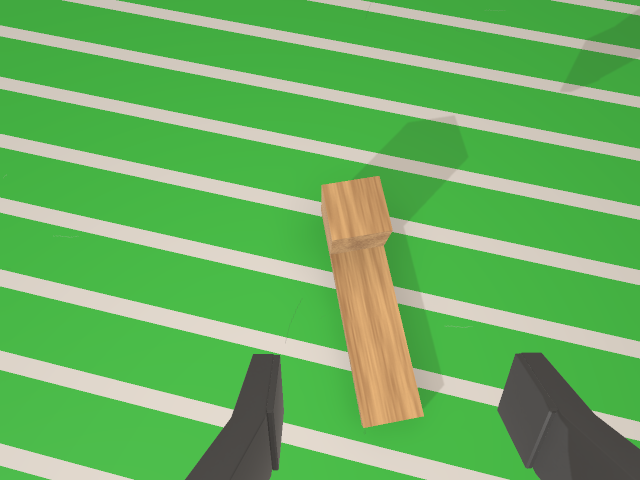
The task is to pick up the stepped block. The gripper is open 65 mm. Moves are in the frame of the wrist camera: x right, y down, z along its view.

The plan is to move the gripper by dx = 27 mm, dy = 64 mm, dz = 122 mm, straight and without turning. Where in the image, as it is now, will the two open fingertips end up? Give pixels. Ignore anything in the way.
(345, 411) and (450, 411)

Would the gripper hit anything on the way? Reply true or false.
true

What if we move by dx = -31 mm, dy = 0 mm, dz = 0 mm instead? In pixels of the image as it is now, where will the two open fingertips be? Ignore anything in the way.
(175, 383) and (398, 382)

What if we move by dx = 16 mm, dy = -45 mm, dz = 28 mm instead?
(333, 231) and (510, 230)

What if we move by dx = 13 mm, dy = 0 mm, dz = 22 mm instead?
(326, 359) and (511, 358)

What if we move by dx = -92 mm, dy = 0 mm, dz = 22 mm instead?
(25, 359) and (211, 358)

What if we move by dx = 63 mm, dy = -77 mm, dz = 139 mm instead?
(398, 187) and (496, 186)

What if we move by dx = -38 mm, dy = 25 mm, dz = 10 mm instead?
(165, 449) and (369, 448)
